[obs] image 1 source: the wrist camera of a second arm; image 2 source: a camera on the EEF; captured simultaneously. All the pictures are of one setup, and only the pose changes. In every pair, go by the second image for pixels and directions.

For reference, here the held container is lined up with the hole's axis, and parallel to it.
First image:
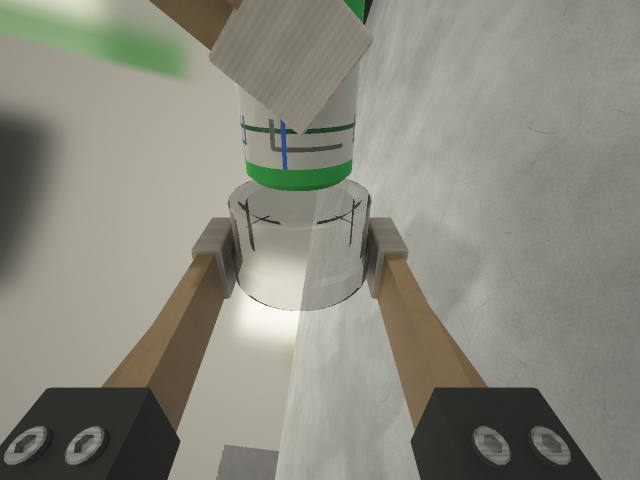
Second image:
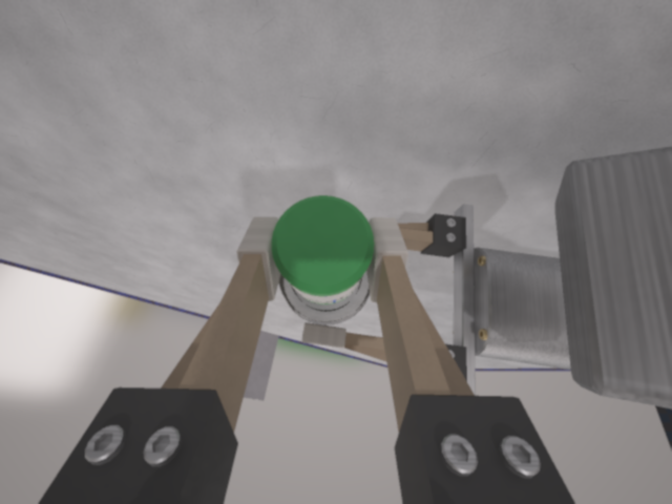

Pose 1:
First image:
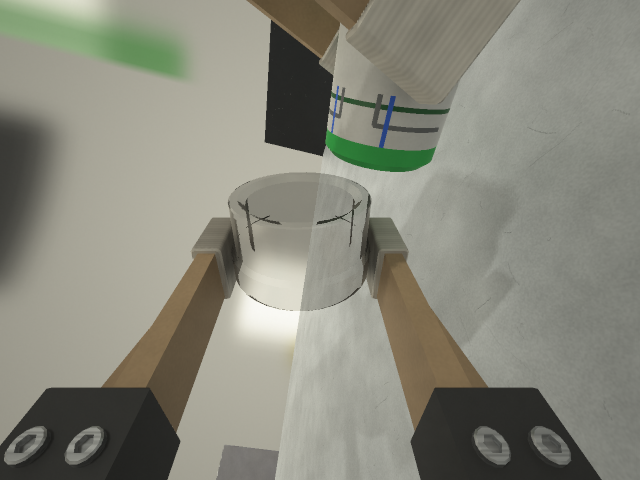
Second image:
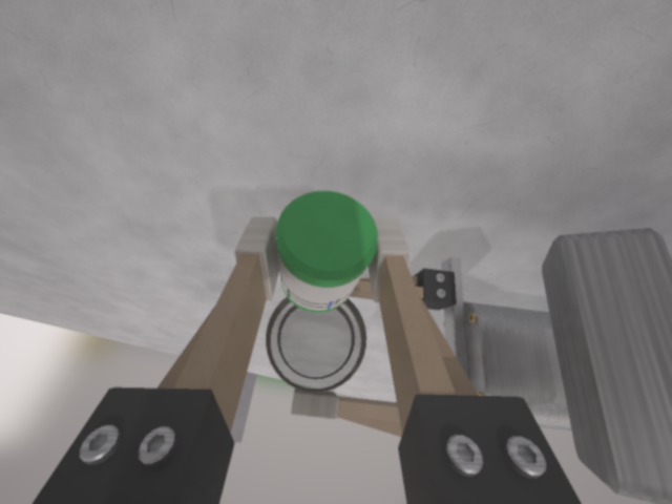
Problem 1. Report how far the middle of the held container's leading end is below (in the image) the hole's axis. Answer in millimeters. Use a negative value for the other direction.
-22
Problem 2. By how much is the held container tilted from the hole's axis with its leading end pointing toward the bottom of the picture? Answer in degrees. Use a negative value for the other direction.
5
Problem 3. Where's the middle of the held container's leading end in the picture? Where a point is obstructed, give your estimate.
(317, 277)

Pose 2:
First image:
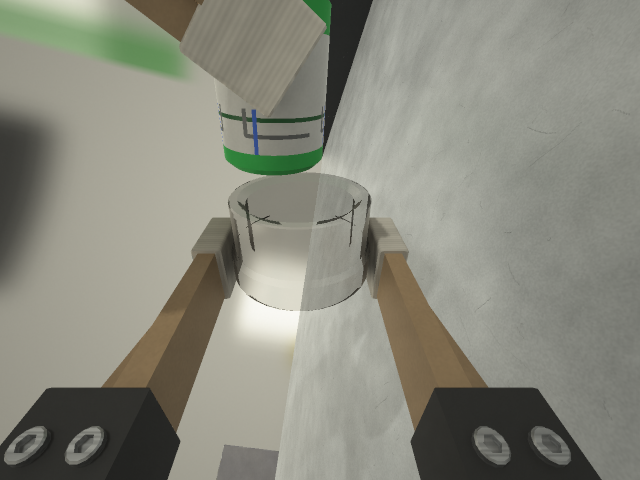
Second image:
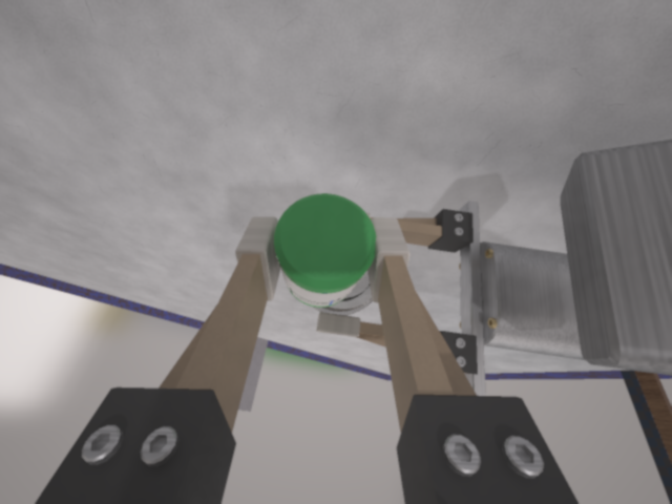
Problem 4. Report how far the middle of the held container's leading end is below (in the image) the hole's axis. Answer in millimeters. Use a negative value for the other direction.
7
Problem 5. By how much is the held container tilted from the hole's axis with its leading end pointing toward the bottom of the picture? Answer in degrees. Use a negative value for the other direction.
2
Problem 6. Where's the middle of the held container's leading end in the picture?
(320, 271)
